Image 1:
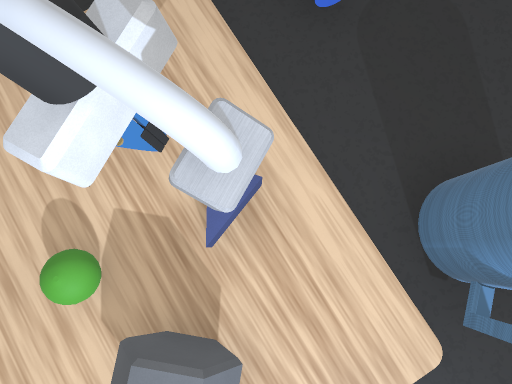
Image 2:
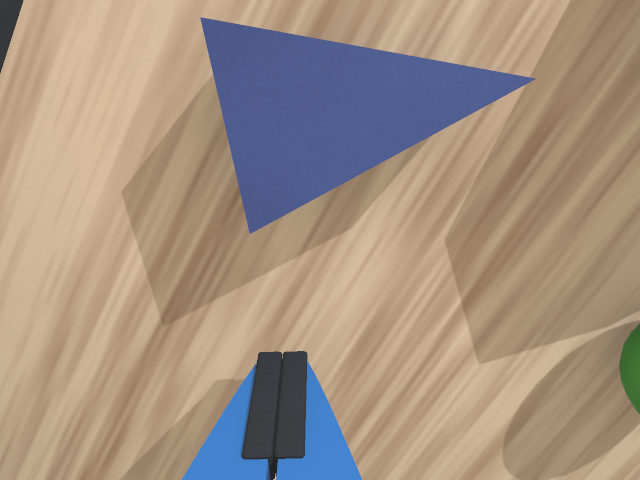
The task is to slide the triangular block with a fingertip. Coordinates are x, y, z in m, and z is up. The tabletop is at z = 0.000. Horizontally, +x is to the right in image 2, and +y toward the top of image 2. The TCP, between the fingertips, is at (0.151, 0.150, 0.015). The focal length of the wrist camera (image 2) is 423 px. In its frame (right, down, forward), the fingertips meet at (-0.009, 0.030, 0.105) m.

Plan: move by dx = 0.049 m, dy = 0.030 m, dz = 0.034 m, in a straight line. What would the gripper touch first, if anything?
Nothing

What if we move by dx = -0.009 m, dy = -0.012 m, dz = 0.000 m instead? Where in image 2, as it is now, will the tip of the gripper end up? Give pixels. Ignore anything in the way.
(248, 402)
